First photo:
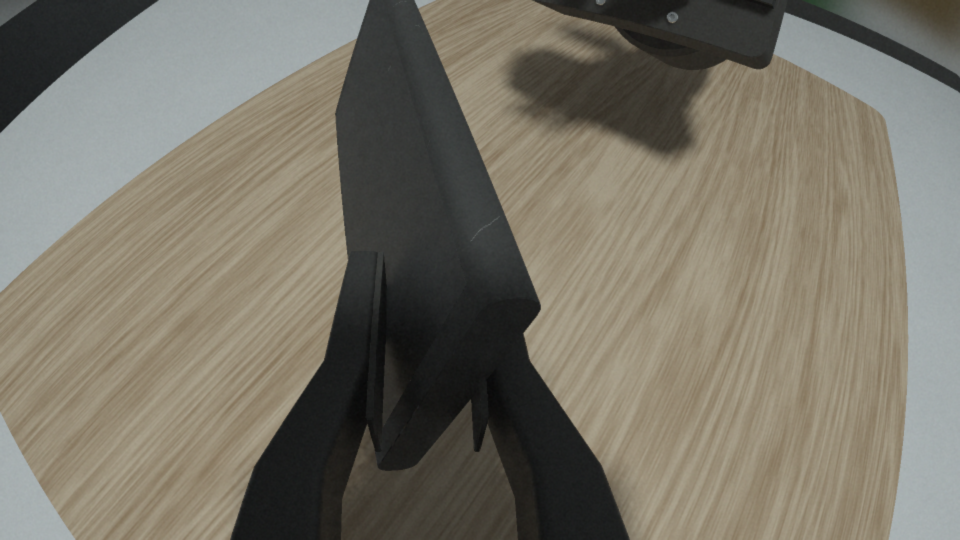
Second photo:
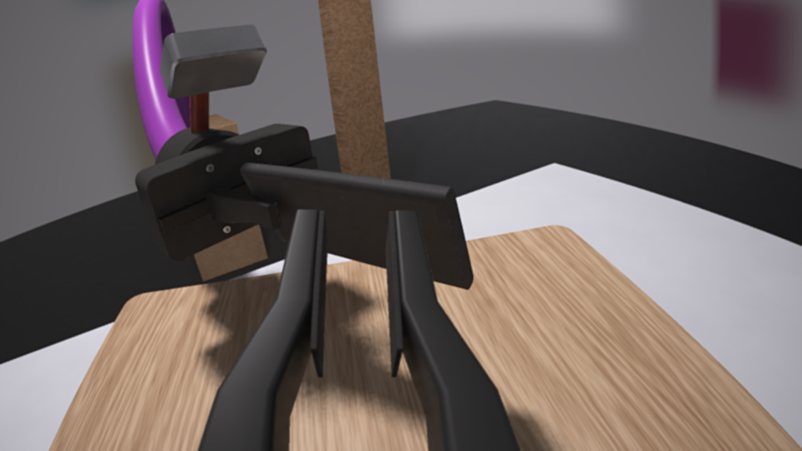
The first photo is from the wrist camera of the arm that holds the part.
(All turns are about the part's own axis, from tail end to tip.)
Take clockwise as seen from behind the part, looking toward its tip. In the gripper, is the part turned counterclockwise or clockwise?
Clockwise

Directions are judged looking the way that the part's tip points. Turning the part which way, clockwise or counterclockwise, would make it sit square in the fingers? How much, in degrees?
18° counterclockwise
